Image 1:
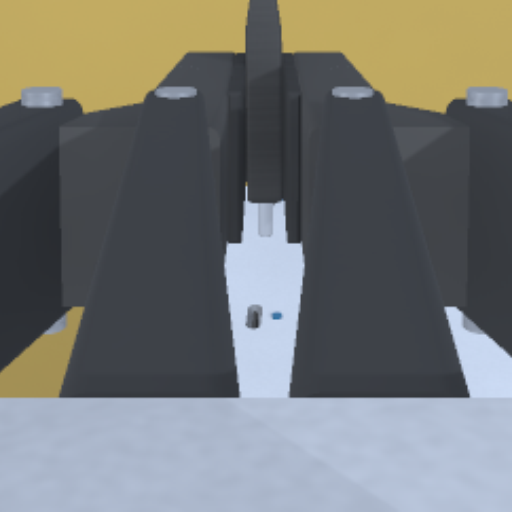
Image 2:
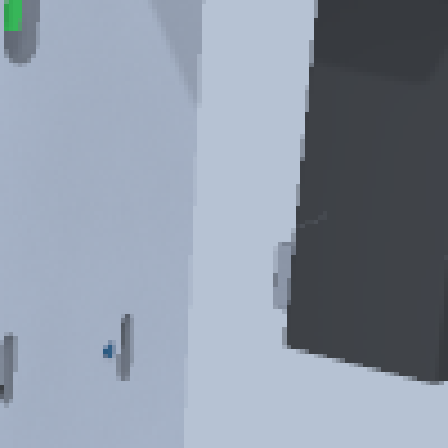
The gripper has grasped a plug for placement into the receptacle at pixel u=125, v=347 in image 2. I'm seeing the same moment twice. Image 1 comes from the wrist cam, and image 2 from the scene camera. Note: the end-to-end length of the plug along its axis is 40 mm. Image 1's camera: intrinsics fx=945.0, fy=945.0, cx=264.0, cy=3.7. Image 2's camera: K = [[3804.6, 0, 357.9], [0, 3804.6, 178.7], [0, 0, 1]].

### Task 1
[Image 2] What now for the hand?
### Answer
Tilt the plug's tail end 3° toward the top of the picture, pivoting on its tip. Roll it 3° clockwise, as seen from its tail end. Shift the plug 11 mm toward the bottom of the picture and 5 mm further from the camera. Then push it straight in.
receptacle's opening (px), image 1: [254, 316]
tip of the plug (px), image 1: [265, 228]
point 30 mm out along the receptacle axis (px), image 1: [252, 161]
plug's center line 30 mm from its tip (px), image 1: [263, 52]
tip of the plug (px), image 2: [278, 275]
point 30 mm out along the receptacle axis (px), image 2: [338, 374]
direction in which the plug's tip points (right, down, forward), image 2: [-0.88, -0.13, 0.46]
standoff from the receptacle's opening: 23 mm
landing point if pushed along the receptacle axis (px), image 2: [117, 257]
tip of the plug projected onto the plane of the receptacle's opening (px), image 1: [266, 351]
